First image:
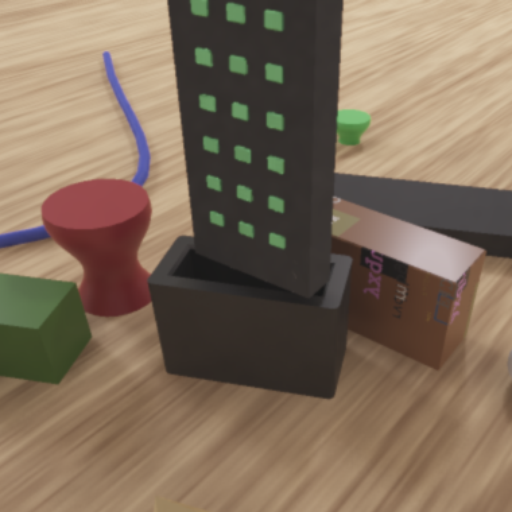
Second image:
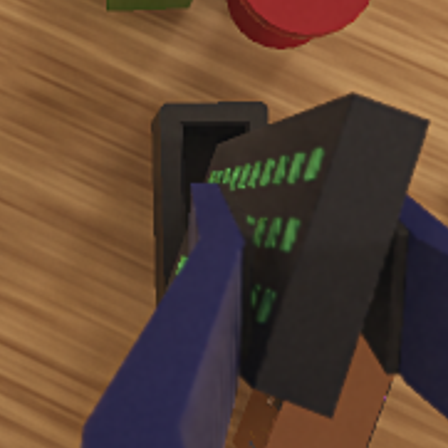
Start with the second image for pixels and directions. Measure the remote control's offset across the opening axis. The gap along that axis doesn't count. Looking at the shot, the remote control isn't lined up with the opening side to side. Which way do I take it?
Right

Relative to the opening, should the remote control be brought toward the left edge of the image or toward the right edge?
It should be brought toward the right edge.

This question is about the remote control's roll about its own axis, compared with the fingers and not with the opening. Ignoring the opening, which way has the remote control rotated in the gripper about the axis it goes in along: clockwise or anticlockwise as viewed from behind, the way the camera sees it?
clockwise

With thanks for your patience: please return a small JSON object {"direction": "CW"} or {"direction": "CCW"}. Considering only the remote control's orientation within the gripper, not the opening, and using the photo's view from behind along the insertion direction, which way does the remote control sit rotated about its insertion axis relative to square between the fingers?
{"direction": "CW"}

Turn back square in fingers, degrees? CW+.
-21°

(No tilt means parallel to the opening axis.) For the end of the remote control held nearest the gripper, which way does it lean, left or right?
right

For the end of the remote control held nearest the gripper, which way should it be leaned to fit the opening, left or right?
left

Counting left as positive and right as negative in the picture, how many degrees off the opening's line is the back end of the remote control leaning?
-2°

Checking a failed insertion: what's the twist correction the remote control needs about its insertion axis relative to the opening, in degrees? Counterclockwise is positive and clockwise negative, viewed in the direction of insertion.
21°

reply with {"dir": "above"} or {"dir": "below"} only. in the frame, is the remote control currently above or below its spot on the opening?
{"dir": "below"}
